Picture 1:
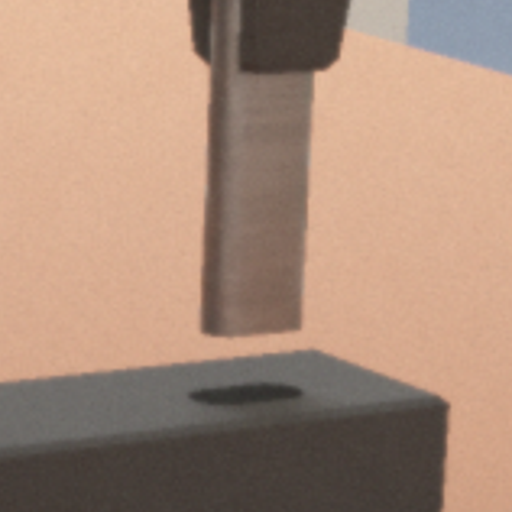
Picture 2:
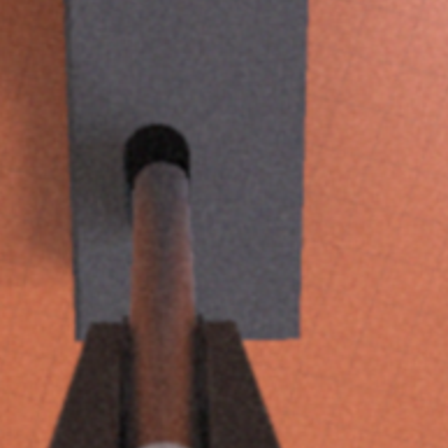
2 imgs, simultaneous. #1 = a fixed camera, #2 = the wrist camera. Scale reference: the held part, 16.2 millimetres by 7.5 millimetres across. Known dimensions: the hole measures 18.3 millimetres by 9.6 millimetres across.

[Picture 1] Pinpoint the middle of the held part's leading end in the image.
(250,329)
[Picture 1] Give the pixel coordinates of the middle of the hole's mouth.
(246,394)
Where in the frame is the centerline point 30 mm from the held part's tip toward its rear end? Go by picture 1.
(260,124)
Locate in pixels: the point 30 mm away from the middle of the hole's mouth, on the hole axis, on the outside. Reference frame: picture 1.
(255,191)
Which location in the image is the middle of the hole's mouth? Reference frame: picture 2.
(157,182)
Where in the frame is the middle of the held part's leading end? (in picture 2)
(161,216)
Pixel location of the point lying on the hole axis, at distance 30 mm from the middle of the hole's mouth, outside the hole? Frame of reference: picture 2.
(157,283)
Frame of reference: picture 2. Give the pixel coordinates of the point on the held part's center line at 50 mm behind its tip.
(163,425)
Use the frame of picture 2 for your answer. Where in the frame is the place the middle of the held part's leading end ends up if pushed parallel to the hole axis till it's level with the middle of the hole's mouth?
(161,186)
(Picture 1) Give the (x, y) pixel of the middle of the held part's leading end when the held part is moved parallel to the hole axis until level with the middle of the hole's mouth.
(247,392)
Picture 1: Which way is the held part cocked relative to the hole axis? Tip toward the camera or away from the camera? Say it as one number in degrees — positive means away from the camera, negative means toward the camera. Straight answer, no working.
0
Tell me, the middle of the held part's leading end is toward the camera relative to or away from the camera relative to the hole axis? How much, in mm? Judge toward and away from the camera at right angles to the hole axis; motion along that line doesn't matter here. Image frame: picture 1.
away, 1 mm
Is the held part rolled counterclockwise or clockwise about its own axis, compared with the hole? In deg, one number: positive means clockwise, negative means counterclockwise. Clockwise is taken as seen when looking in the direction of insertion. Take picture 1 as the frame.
0
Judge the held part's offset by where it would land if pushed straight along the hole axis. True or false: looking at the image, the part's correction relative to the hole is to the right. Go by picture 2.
False
